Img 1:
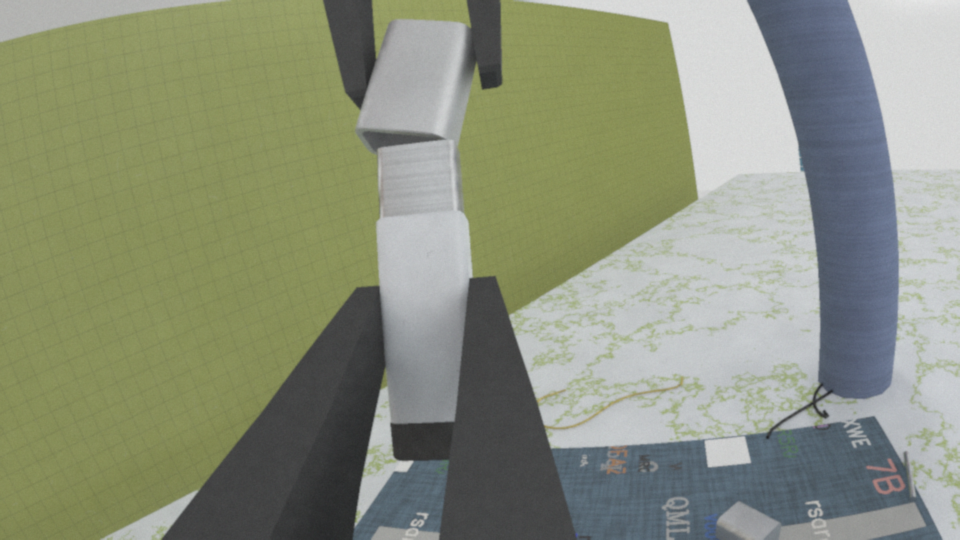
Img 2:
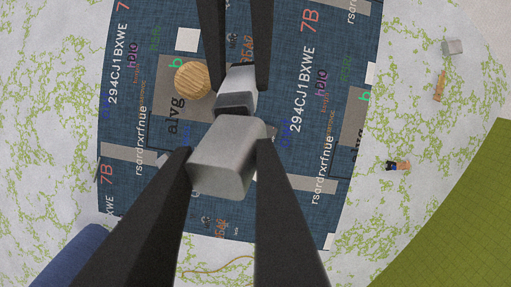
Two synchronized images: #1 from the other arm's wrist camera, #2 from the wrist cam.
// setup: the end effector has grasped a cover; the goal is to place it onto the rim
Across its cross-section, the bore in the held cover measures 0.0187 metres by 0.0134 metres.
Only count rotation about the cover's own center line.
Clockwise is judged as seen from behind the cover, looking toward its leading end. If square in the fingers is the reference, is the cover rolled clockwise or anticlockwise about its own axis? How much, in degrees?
0°
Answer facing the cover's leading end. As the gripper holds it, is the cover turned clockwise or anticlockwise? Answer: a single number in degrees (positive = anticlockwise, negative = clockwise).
0
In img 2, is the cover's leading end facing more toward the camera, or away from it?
Away
